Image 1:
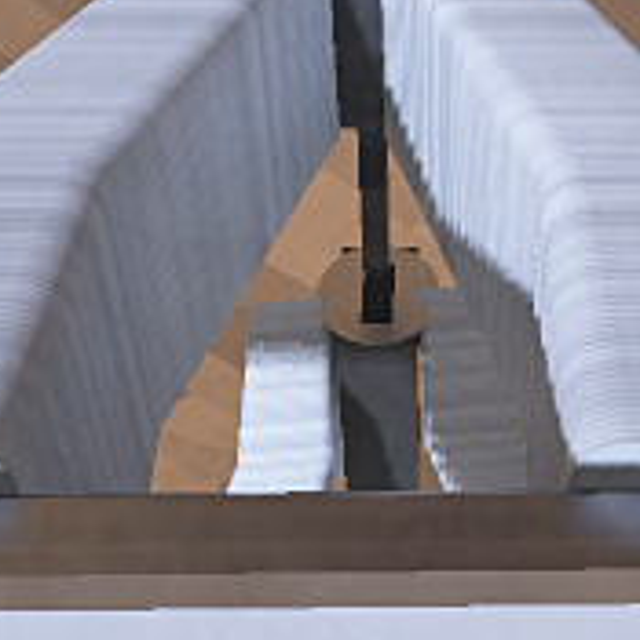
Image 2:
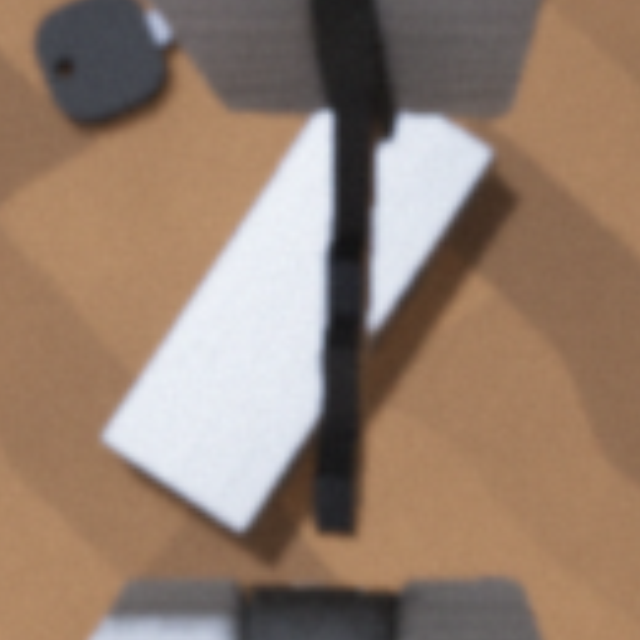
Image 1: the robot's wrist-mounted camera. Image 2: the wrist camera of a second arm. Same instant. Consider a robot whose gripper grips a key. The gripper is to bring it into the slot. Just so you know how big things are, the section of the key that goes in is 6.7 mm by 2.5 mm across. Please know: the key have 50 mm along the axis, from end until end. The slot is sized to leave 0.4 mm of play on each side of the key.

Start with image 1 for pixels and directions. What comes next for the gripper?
It's lined up and straight, so guide it straight in.
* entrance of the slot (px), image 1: (378, 293)
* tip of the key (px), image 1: (377, 268)
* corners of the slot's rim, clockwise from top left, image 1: (364, 264), (395, 264), (392, 323), (360, 323)
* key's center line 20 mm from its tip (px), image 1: (371, 124)
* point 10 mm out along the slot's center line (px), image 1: (375, 227)
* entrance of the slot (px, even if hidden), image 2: (333, 599)
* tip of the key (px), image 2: (336, 535)
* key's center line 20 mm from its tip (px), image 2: (351, 209)
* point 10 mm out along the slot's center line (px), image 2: (341, 435)
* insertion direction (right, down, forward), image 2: [-0.04, 1.00, -0.04]
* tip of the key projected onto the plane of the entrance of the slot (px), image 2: (333, 599)
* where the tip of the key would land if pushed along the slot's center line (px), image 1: (378, 293)
